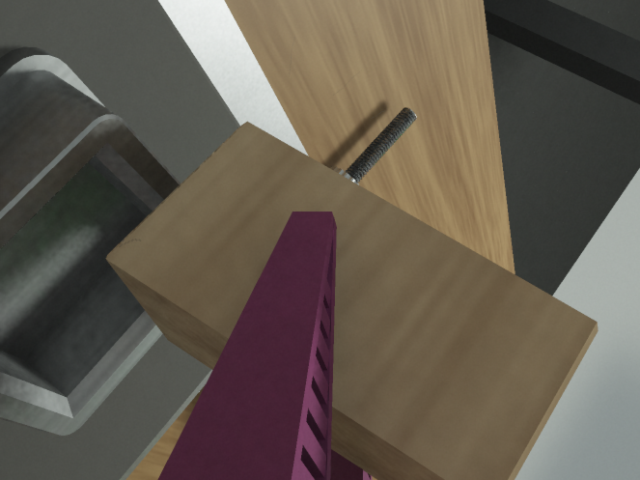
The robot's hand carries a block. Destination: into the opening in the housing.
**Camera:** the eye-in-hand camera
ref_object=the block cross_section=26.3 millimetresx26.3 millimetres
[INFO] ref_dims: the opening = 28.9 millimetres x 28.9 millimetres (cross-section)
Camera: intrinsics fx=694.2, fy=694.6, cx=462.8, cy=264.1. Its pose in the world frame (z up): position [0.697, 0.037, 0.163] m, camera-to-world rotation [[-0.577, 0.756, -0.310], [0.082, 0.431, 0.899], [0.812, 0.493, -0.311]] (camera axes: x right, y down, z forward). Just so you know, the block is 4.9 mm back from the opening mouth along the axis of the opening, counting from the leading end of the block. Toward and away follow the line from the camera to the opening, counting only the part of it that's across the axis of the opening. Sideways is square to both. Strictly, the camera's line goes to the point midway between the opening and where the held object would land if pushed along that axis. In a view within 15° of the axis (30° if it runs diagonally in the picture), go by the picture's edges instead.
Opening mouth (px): (88, 295)

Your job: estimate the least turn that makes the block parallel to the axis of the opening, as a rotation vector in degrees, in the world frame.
[7, 3, 0]
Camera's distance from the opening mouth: 11.0 cm
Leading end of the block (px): (201, 234)
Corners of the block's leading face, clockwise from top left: (107, 254), (241, 125), (270, 220), (166, 333)
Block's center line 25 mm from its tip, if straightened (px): (329, 322)

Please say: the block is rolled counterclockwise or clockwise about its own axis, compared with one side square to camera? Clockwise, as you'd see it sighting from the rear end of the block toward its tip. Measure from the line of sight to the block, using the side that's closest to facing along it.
Clockwise

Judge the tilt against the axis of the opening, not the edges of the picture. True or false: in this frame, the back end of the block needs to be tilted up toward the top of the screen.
False

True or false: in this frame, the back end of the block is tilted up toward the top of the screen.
True
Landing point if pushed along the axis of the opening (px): (179, 218)

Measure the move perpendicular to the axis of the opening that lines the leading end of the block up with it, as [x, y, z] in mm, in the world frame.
[16.1, -2.7, 0.0]

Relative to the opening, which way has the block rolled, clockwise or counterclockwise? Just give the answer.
Clockwise

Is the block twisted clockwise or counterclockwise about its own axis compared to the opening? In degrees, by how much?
9° clockwise

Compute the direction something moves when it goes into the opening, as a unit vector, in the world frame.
[0.00, 0.00, -1.00]
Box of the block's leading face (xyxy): [107, 125, 270, 333]

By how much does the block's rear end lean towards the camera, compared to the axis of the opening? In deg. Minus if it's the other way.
-7

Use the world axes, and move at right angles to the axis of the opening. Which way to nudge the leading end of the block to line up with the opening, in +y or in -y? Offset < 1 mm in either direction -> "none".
-y

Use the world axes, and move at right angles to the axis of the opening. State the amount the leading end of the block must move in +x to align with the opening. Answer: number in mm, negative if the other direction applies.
16.1

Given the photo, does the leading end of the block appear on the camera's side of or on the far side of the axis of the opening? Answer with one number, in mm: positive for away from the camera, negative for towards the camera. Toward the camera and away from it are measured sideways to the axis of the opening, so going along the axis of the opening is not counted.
3.6
